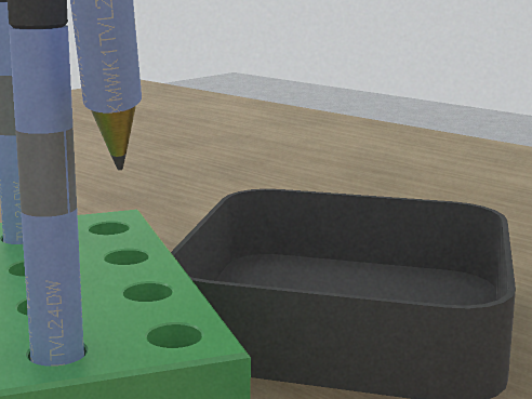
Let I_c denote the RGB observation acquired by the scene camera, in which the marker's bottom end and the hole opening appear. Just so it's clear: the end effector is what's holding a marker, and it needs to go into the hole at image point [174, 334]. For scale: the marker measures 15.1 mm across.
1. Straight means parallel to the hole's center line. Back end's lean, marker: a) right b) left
b
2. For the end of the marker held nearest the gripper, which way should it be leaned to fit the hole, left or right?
right
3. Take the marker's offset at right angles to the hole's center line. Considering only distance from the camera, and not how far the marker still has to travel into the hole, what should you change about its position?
Move it farther from the camera
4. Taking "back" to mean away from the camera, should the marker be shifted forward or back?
back
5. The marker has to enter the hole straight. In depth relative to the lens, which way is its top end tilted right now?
Toward the lens
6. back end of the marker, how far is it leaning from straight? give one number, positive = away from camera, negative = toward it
-17°
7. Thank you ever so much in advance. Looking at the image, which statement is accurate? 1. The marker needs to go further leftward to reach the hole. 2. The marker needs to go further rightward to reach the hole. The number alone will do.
2
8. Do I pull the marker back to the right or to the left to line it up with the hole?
right
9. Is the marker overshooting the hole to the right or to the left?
left
